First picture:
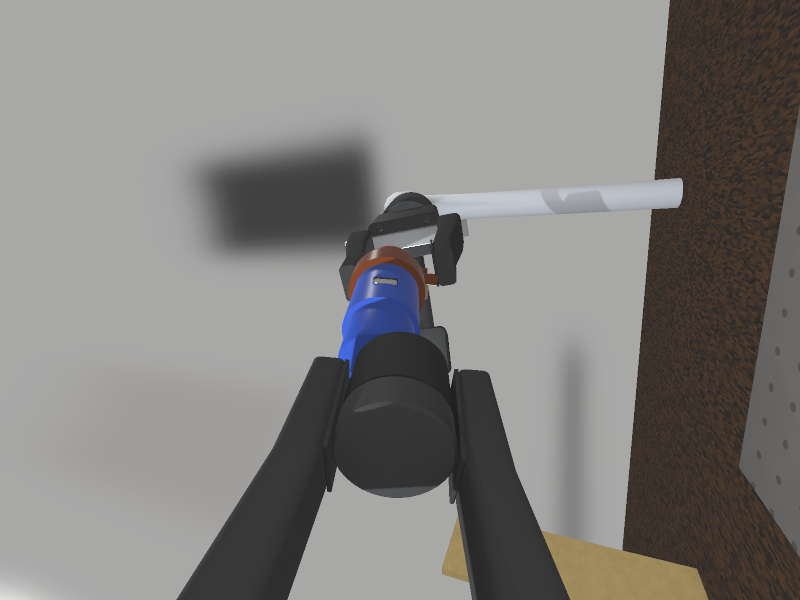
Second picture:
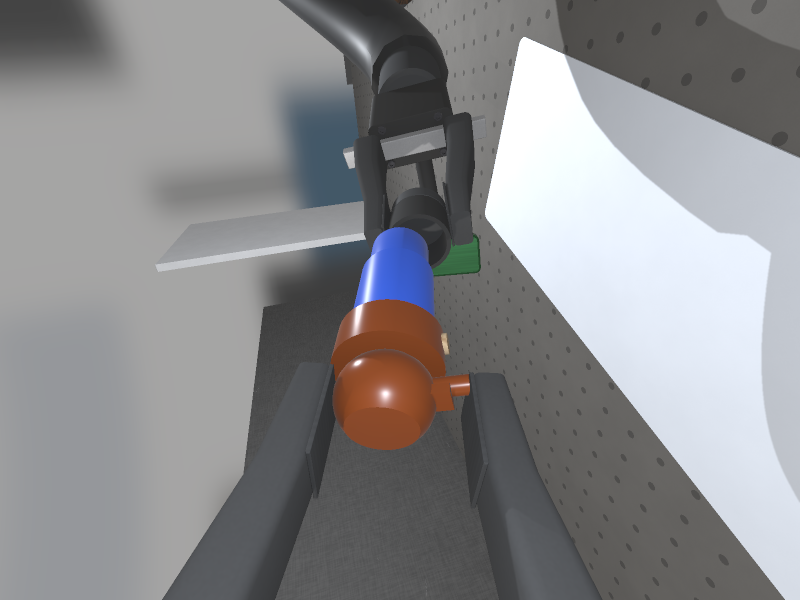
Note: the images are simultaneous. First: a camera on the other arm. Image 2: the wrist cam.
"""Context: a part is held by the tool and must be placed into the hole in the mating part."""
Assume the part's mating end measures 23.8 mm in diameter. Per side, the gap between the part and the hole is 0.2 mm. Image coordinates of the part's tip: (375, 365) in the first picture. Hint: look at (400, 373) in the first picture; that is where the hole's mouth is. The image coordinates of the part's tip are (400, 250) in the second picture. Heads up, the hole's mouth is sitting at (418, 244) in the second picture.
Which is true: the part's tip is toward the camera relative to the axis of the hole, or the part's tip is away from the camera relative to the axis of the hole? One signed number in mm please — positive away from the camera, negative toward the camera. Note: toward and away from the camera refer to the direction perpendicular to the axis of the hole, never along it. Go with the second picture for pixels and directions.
2

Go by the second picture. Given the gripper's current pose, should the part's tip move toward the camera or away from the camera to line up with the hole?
Toward

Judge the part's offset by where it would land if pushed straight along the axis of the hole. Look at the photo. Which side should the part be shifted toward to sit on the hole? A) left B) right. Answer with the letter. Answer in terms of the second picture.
B

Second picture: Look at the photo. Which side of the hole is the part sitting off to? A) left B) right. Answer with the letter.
A

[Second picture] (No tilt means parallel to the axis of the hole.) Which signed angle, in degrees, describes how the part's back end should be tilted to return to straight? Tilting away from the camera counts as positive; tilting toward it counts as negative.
-3°

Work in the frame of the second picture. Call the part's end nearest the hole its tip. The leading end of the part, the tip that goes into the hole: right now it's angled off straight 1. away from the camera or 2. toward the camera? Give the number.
2
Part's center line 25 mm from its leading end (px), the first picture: (381, 325)
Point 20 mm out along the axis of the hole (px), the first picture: (403, 340)
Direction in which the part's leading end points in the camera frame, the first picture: [-0.03, 0.43, -0.90]
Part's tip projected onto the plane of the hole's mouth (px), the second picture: (400, 246)
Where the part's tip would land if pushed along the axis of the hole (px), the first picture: (374, 372)
